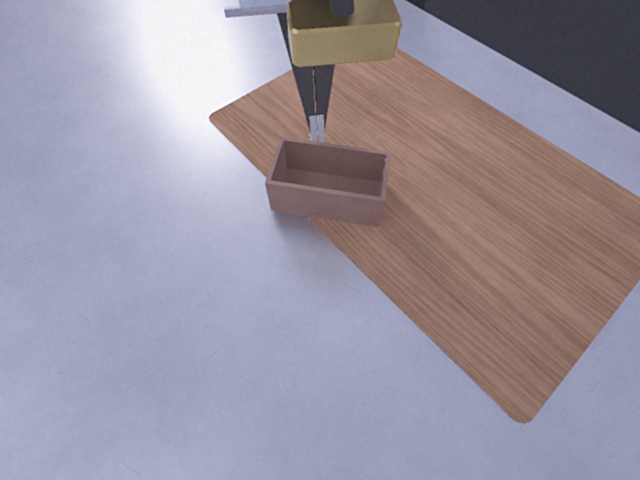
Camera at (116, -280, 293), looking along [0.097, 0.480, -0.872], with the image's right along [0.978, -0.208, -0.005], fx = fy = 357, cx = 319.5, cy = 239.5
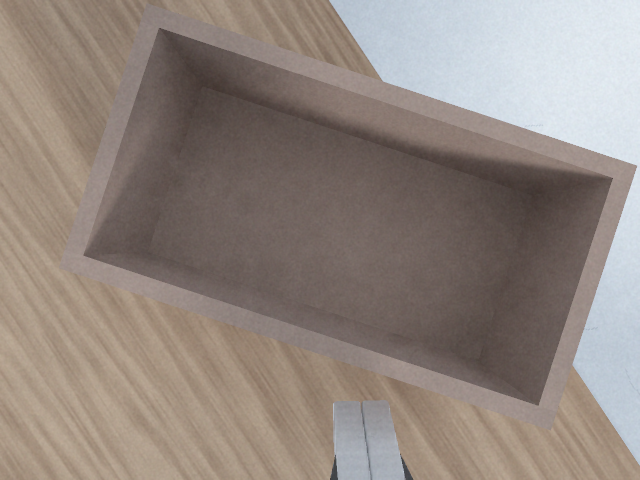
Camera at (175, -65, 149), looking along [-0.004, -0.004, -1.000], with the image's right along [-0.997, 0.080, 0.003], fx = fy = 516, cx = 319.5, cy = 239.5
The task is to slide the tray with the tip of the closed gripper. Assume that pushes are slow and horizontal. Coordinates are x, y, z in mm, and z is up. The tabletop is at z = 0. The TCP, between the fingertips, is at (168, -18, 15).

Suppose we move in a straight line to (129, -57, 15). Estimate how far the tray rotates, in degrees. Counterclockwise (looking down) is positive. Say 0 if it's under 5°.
34

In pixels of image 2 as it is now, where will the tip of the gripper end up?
(497, 259)

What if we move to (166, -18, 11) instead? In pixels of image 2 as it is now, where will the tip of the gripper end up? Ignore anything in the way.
(365, 412)

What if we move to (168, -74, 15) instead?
(343, 204)

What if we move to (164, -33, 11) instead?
(368, 357)

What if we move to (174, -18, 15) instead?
(337, 420)
